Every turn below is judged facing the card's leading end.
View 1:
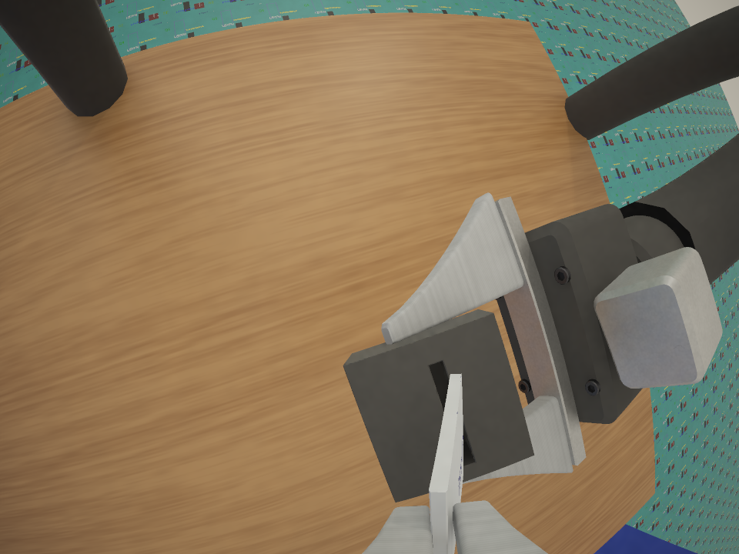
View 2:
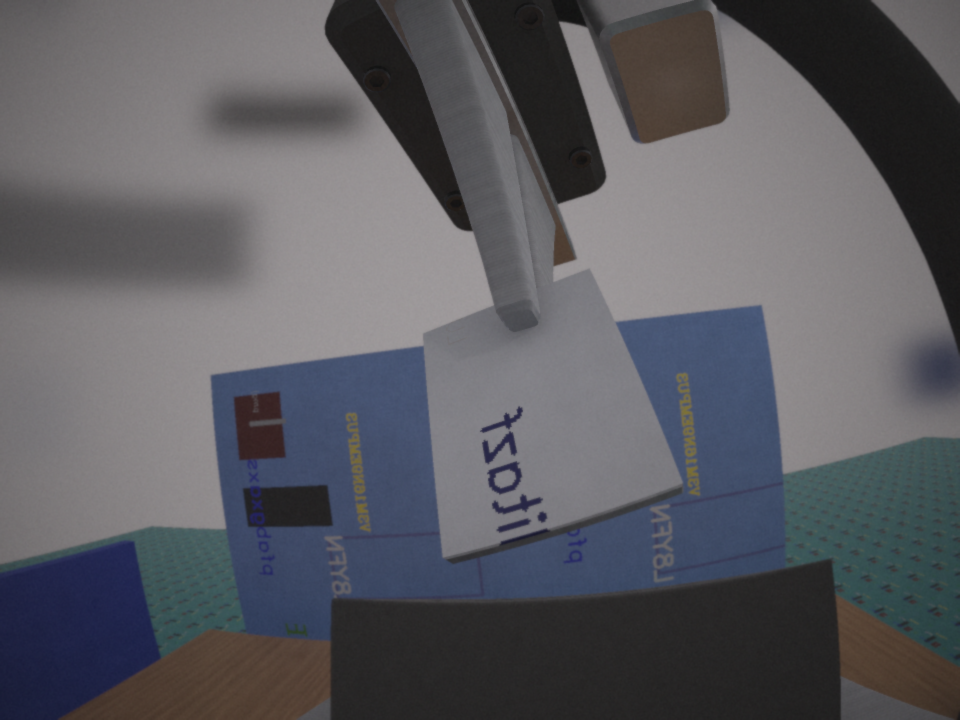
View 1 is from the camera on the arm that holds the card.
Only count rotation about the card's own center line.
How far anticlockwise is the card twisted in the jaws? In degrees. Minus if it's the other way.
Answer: -2
